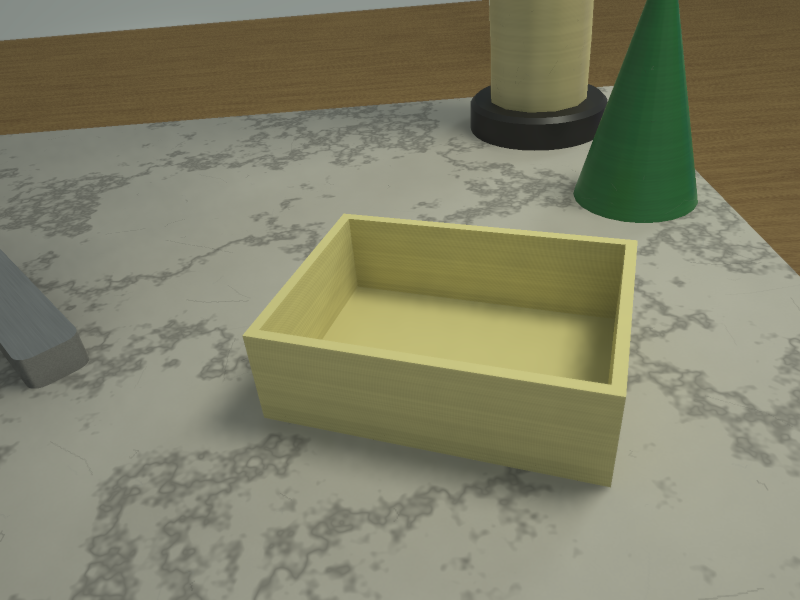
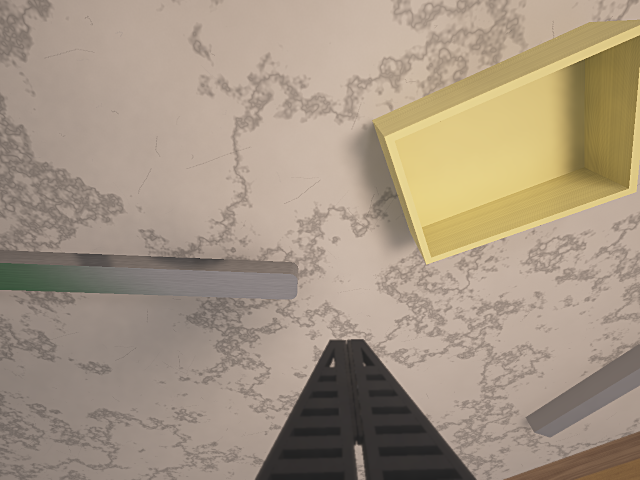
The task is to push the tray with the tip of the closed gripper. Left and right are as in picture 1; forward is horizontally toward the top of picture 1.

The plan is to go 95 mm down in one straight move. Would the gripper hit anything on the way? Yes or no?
No
